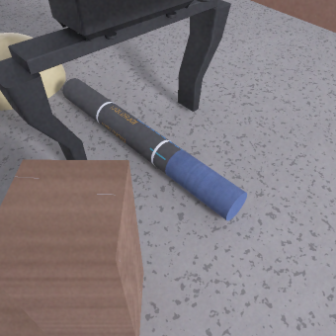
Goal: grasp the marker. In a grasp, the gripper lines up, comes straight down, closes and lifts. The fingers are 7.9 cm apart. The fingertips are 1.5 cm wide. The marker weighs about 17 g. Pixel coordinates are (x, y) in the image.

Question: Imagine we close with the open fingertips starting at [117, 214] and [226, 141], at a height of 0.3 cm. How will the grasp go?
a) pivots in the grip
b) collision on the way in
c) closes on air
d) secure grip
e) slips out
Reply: d
